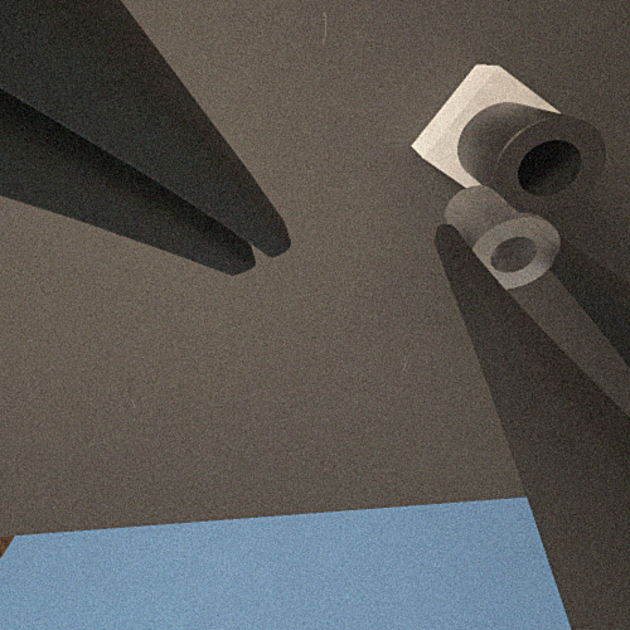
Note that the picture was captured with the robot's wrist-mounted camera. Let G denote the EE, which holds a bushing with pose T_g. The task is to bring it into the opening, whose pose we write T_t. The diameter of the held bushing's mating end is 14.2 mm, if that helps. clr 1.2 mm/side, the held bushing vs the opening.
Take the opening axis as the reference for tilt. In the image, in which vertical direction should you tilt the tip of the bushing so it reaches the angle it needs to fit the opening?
Down
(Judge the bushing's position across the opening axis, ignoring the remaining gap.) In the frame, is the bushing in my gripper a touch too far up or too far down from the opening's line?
down
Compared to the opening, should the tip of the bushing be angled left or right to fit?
Right.
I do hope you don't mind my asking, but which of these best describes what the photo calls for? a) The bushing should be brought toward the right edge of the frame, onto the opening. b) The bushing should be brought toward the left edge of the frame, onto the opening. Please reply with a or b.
a
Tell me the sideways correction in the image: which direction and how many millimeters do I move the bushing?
Right, 23.6 mm
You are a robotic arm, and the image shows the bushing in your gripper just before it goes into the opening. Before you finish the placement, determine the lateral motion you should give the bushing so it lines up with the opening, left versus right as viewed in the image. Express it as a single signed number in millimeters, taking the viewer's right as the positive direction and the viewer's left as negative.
+23.6 mm
